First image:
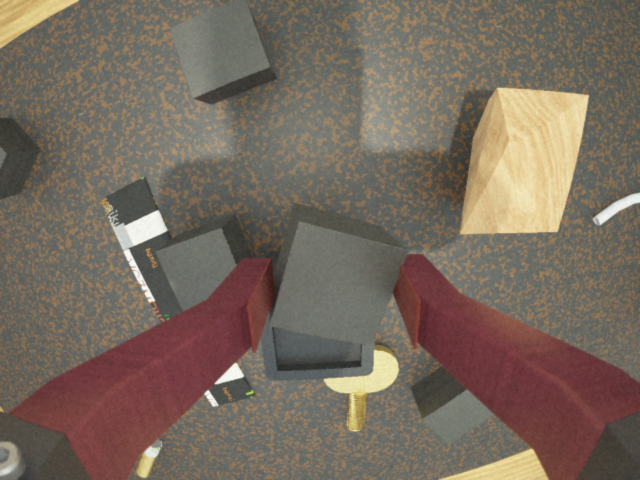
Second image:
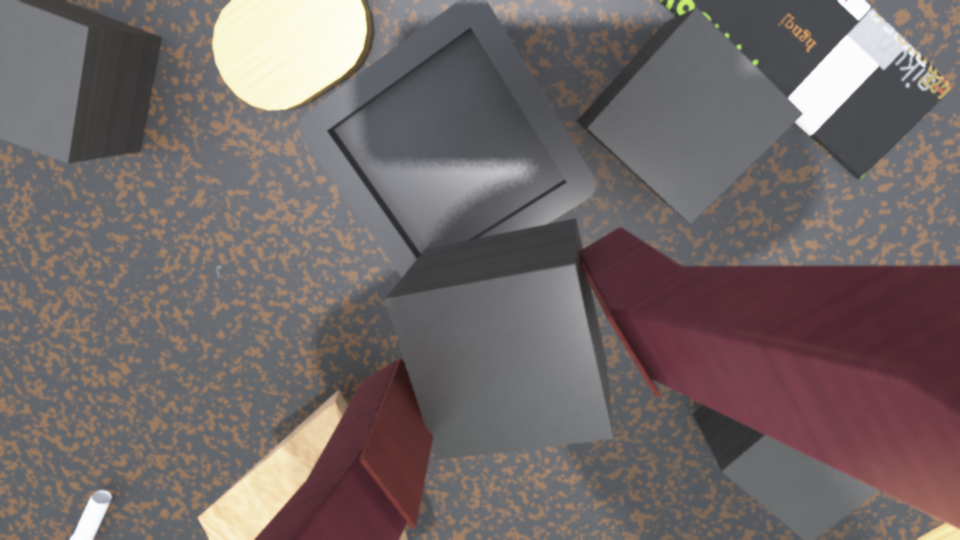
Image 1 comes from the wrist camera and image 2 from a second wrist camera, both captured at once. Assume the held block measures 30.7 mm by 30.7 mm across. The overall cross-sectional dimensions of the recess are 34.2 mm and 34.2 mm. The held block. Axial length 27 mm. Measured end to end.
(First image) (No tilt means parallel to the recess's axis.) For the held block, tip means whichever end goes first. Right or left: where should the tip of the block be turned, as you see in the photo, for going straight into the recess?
right
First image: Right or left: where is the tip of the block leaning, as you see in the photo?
left
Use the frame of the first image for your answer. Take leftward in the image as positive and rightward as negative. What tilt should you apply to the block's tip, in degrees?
-5°
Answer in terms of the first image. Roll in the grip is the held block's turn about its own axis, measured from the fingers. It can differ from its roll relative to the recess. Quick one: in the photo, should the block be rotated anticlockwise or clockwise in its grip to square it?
It should be rotated anticlockwise in its grip.
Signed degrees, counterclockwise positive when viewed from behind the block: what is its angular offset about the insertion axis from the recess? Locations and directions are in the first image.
-19
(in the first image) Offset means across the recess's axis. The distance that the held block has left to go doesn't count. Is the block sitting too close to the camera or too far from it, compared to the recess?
Too close
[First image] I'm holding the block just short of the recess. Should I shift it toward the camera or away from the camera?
I should shift it away from the camera.
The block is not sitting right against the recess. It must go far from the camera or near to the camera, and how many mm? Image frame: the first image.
Far from the camera, by 32 mm.
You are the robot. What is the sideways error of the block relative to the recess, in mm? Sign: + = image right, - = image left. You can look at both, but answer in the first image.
+5 mm
